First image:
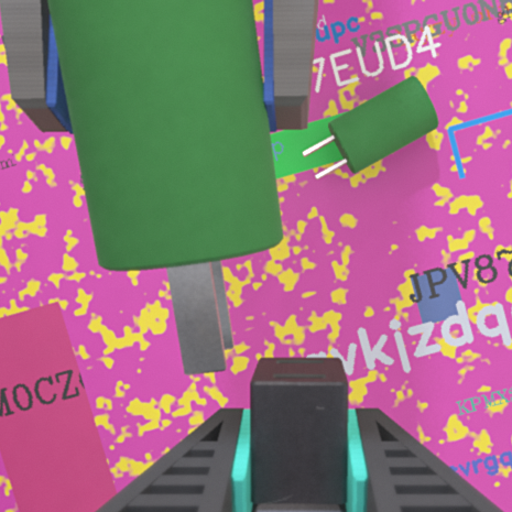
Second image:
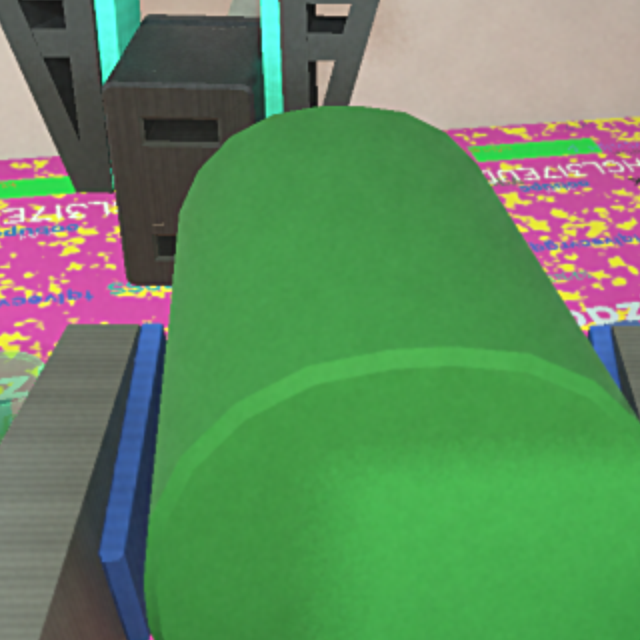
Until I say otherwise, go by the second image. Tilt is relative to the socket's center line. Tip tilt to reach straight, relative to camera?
7.8° toward the camera.

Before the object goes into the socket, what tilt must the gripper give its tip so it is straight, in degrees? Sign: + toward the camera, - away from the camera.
+7.8°

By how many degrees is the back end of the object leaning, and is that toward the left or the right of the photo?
5.5°, toward the right.

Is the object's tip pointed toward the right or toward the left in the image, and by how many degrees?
Toward the left, 5.5°

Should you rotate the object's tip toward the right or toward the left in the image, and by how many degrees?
Toward the right, 5.5°

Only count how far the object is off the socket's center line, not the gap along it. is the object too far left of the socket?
no

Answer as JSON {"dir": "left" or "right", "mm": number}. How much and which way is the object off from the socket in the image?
{"dir": "right", "mm": 14}
